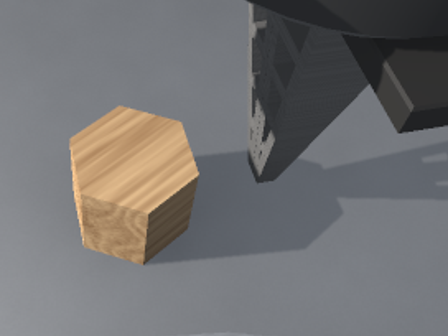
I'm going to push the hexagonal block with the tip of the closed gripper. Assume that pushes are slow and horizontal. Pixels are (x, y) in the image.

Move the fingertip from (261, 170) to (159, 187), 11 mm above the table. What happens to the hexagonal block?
It slides along with almost no turn.
